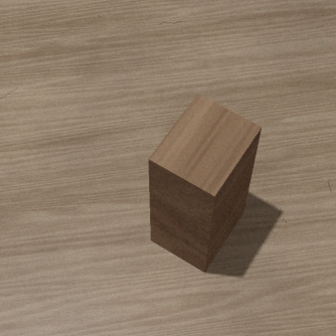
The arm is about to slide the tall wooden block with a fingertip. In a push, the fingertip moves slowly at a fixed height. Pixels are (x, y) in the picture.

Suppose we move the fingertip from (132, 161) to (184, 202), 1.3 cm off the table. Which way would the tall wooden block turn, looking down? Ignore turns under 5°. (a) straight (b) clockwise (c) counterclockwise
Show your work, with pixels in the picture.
In the picture, it goes mostly right.
The center of mass is at (201, 188). Projected to the push's height, it's at (198, 215).
The push's line passes through the center of mass.
Pushing right, through the center of mass, slides it with almost no turn.
Answer: a
